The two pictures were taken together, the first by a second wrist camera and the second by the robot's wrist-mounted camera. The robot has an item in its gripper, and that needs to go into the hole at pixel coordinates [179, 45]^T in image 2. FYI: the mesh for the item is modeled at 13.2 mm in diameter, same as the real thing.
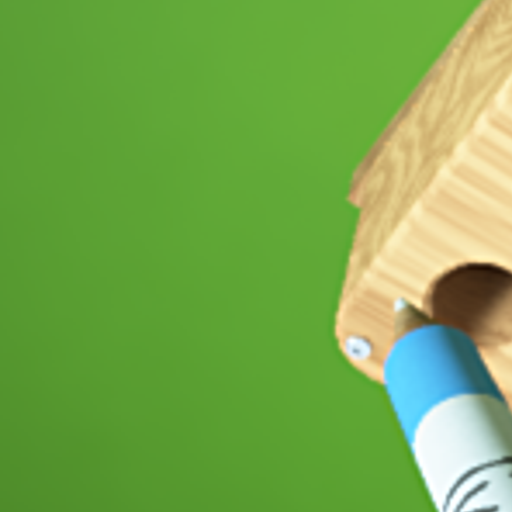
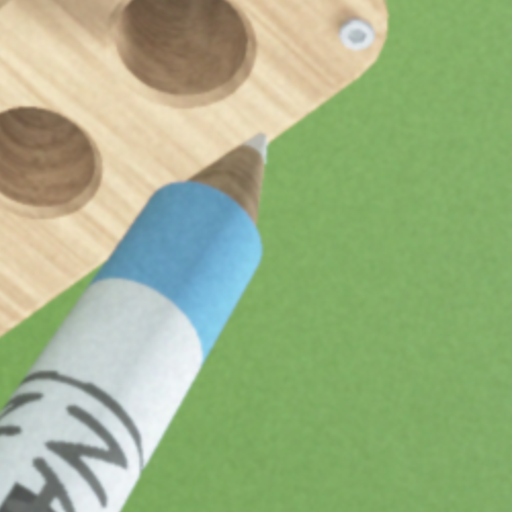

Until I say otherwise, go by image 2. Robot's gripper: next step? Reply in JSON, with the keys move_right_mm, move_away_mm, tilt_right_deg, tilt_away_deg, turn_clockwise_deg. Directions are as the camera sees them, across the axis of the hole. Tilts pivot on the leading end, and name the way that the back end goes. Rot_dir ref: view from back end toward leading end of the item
{"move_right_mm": -10.4, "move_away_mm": -7.5, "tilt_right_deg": 19, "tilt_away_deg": -3, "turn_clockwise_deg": 0}
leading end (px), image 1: (401, 301)
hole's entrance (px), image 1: (482, 310)
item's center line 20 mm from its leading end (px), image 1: (435, 375)
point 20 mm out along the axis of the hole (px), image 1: (477, 395)
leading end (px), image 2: (262, 137)
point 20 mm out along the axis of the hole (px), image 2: (166, 142)
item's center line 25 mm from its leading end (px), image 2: (178, 270)
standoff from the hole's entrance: 6.5 mm
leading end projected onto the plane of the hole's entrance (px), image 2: (262, 106)
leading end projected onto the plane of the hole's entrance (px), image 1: (405, 276)
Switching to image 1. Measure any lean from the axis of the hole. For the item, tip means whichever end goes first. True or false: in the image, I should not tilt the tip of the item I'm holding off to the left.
True
